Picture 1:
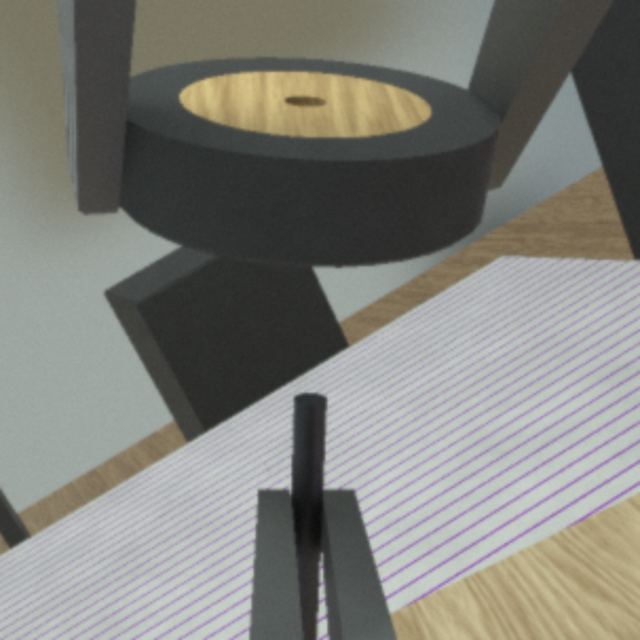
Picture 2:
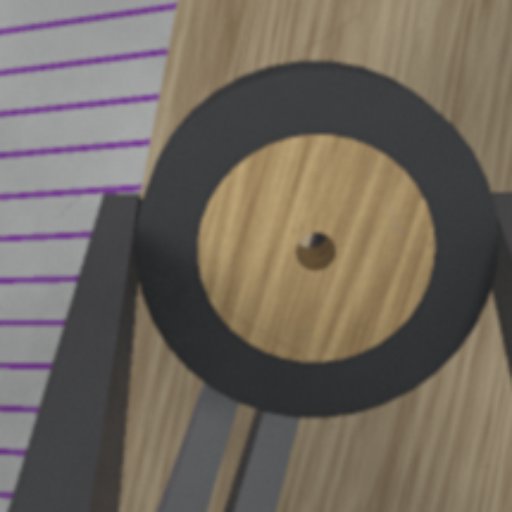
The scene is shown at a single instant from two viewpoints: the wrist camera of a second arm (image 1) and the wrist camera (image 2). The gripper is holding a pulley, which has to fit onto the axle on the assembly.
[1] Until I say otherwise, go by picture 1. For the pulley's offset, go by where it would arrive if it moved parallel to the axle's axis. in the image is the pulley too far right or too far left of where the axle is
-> too far left
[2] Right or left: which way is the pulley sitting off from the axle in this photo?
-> left
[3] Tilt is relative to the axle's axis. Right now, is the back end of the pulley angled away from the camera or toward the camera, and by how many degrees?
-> Toward the camera, 9 degrees
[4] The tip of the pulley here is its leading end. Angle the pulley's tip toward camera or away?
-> toward
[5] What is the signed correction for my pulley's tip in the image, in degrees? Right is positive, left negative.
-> 3°
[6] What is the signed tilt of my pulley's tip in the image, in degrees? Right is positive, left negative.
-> -3°
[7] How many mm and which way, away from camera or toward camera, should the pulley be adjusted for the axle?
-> 1.9 mm away from the camera.
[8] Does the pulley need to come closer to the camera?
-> No.
